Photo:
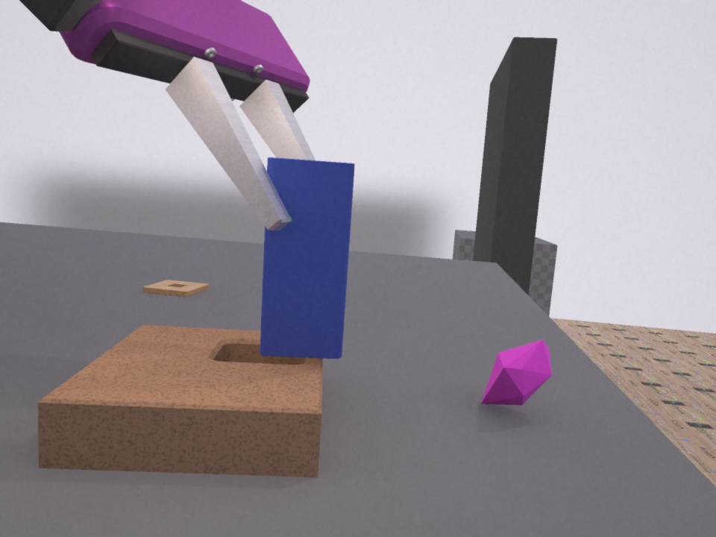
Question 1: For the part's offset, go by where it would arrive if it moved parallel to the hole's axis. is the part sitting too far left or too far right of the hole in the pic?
too far right
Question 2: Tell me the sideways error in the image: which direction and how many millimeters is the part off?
Right, 18.4 mm
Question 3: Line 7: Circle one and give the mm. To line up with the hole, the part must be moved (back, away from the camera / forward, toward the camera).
Back, away from the camera, 7.9 mm
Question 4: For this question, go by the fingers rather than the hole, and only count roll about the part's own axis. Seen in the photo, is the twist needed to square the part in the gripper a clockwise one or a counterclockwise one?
It's a clockwise twist.
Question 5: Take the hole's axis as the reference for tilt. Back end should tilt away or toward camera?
away
